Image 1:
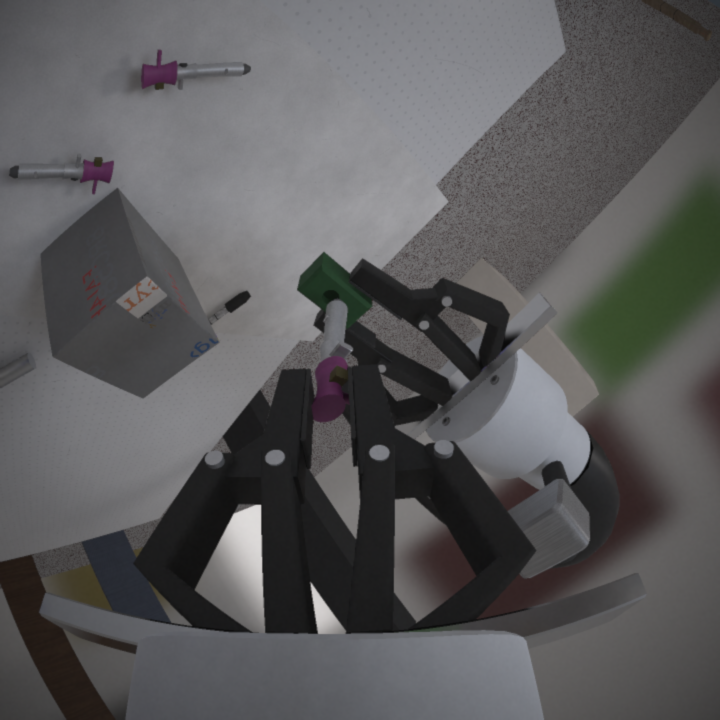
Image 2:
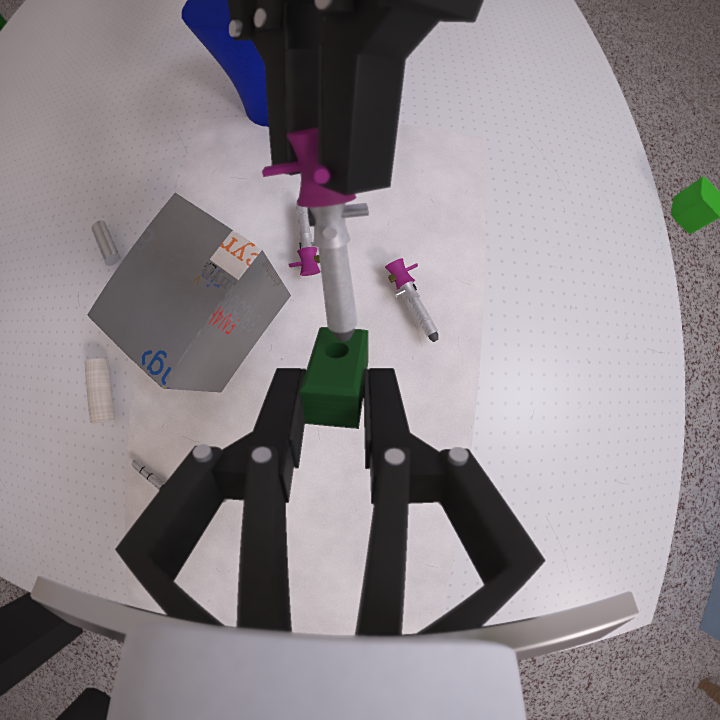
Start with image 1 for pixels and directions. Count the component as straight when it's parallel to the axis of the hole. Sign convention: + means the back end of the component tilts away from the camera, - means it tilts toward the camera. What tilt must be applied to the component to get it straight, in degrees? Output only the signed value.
-3
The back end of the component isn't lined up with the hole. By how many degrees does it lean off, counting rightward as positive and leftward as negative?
-2°
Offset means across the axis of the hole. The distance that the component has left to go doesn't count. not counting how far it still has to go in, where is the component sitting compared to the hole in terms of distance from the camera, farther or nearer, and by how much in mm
nearer, 1 mm
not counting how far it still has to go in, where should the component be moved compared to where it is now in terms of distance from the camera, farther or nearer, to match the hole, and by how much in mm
farther, 1 mm
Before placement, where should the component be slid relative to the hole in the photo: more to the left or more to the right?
It should be slid more to the left.
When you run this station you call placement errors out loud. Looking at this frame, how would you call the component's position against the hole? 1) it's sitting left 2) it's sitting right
2
